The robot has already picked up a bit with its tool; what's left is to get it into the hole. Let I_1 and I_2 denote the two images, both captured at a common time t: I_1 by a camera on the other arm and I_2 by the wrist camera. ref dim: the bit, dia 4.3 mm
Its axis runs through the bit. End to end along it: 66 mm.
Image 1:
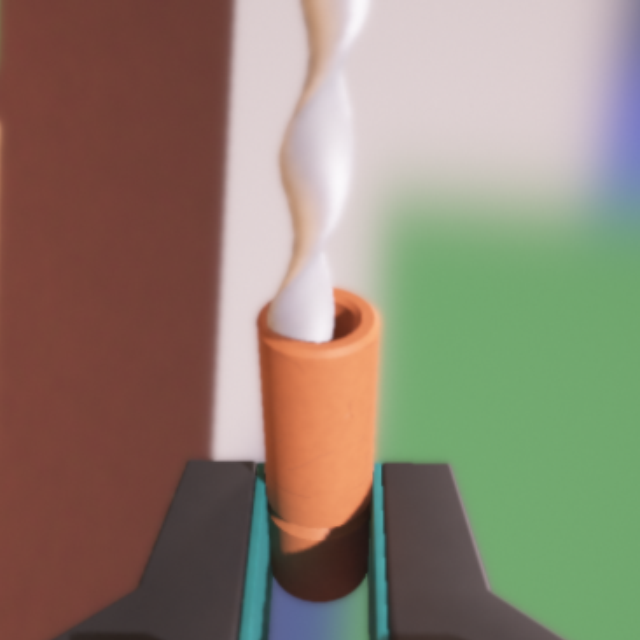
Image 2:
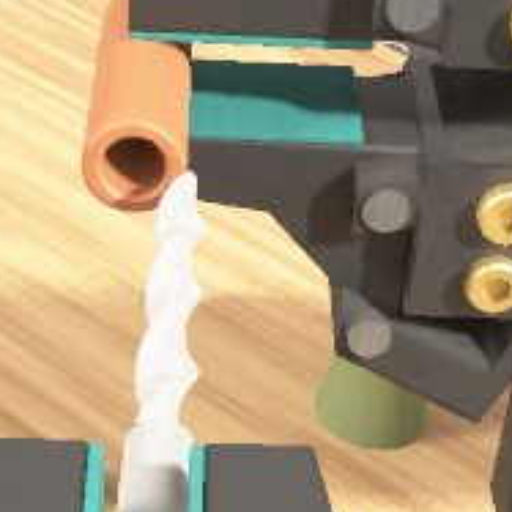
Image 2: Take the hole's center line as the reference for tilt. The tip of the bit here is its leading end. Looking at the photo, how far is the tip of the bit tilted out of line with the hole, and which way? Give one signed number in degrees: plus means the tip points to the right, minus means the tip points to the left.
1.5°
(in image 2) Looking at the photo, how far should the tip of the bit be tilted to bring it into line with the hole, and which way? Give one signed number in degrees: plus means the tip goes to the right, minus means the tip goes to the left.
-1.5°
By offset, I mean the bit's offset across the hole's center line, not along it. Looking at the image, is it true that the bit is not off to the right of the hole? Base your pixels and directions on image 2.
No
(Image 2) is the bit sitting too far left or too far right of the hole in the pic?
too far right
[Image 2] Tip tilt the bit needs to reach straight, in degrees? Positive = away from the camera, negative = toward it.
-5.7°
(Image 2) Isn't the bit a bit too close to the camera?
No
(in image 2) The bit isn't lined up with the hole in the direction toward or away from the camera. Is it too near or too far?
Too far
